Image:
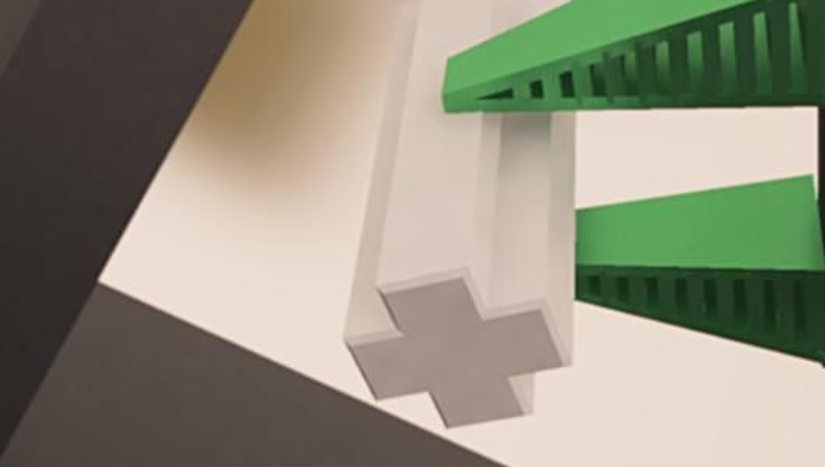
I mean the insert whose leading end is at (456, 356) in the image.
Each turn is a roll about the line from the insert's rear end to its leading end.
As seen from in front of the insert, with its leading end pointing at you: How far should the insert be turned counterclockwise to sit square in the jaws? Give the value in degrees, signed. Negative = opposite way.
-10

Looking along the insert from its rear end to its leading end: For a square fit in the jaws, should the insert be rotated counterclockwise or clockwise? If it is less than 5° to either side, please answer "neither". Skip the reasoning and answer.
Counterclockwise

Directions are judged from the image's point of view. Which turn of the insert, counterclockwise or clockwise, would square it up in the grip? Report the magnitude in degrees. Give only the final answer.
Clockwise, 10°
